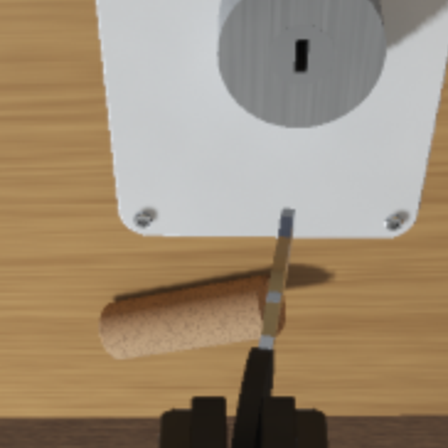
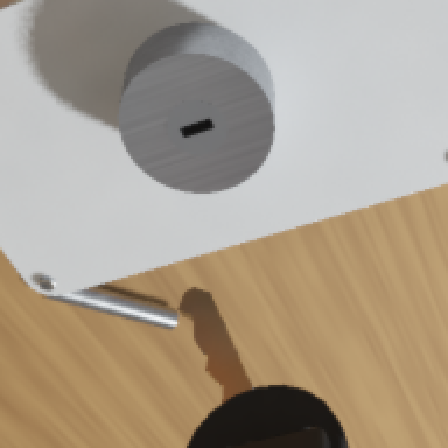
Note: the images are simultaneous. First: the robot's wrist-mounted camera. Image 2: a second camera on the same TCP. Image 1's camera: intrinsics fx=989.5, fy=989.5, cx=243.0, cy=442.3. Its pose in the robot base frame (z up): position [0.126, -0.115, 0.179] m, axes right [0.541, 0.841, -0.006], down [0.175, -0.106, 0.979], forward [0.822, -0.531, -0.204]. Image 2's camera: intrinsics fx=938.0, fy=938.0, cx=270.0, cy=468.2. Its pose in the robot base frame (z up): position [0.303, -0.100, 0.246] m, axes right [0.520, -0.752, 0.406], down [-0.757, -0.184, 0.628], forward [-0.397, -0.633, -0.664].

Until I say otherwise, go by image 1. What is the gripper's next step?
Swing the gripped key's tail end 11° right and 16° to the near side, pivoting on its leading end. Move the gripped key 0.4 cm right and 0.1 cm to the far side. Then guide it straight in.
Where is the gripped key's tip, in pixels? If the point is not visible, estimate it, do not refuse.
(289, 212)
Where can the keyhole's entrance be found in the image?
(301, 55)
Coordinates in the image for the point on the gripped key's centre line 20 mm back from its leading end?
(270, 322)
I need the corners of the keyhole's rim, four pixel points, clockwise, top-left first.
(296, 38), (309, 38), (306, 72), (294, 72)
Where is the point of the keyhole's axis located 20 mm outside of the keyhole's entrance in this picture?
(305, 119)
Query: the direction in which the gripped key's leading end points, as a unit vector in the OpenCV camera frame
[0.16, -0.93, 0.34]
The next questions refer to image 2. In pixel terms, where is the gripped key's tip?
(191, 292)
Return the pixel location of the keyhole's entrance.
(196, 128)
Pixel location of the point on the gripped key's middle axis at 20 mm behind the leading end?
(226, 374)
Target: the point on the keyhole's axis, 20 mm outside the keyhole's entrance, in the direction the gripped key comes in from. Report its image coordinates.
(191, 188)
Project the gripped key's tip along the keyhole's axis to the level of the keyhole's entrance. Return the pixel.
(202, 143)
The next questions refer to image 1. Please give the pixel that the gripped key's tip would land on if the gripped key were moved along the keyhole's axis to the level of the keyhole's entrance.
(282, 54)
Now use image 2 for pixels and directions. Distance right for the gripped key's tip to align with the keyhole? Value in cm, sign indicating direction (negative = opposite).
-0.1
